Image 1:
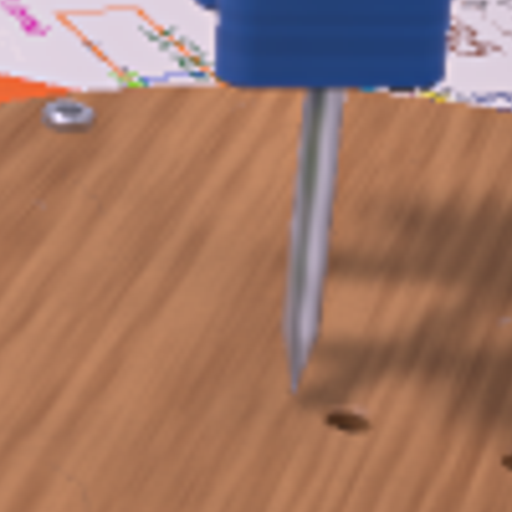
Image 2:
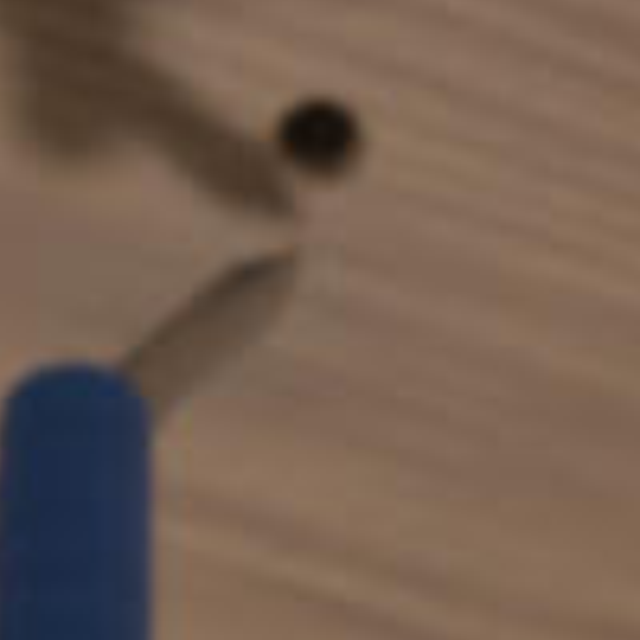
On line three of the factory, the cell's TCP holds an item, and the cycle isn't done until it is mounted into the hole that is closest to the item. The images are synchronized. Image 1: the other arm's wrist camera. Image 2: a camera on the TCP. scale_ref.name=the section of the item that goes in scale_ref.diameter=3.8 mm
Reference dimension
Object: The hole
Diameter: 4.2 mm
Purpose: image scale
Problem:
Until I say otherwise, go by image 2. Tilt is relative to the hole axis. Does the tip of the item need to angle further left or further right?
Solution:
Further left

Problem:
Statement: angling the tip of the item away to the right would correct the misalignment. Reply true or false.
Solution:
false

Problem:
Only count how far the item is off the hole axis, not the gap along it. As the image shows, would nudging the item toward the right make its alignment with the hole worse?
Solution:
No

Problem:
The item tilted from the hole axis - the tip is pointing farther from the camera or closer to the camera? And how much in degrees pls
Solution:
7.0 degrees farther

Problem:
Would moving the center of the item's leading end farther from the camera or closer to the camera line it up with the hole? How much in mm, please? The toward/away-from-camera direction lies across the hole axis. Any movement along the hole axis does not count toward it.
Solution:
5 mm closer
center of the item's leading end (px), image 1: (293, 391)
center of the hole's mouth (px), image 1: (349, 417)
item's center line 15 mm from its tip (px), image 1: (310, 228)
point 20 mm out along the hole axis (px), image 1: (381, 219)
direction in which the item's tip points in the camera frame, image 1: [-0.12, 0.98, -0.13]
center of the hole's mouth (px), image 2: (317, 142)
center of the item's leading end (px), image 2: (301, 252)
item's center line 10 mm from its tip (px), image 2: (204, 337)
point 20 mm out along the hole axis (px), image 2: (338, 364)
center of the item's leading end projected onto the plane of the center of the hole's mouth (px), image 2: (299, 233)
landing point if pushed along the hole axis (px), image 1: (290, 409)
